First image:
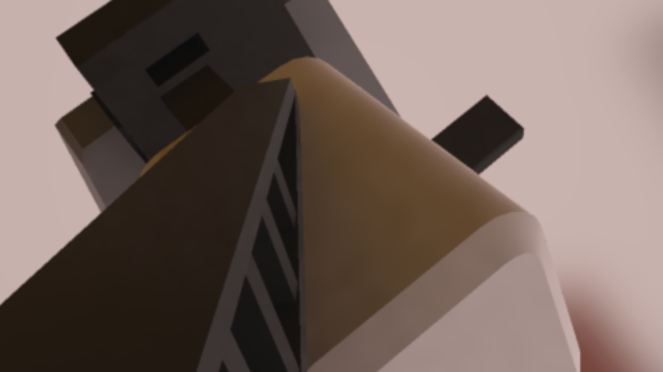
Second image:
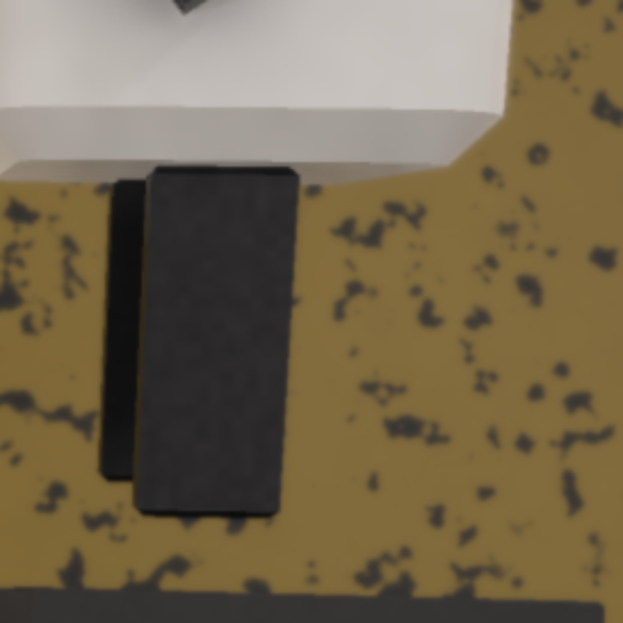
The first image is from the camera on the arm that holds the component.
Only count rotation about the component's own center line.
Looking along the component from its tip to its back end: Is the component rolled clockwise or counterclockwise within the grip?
clockwise
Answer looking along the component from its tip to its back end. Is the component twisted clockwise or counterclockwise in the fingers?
clockwise
